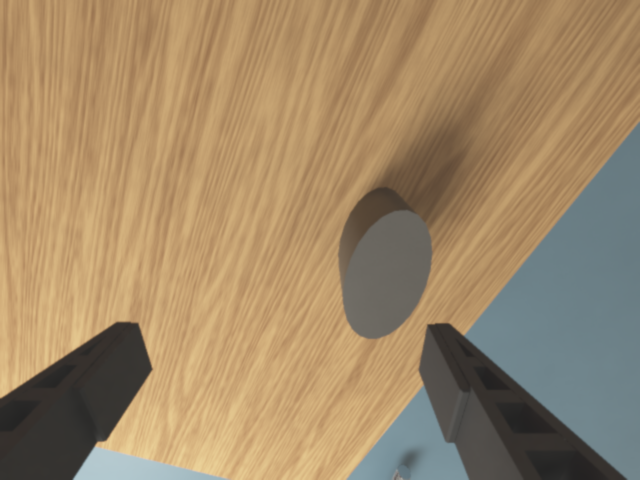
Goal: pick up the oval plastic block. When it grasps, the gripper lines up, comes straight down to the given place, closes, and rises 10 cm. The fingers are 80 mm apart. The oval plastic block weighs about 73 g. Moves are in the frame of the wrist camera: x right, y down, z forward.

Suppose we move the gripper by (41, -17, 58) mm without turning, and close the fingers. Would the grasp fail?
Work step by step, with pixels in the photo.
Open fingertips: (301, 269) and (464, 269)
Their height above the table: 30 mm
Way in: clear.
The fingers overlap it by 10 mm from their tips.
Width at the pads: 38 mm
Once gripped, the pads press on it head-on.
Weight: about 73 g
Center of mass: (378, 260), 1 mm horizontally from the middle of where it's gripped
The pads can hold that.
Answer: No

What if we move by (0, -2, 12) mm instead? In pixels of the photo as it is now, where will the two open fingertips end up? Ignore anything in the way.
(168, 326) and (409, 327)

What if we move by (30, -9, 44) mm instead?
(273, 288) and (454, 289)
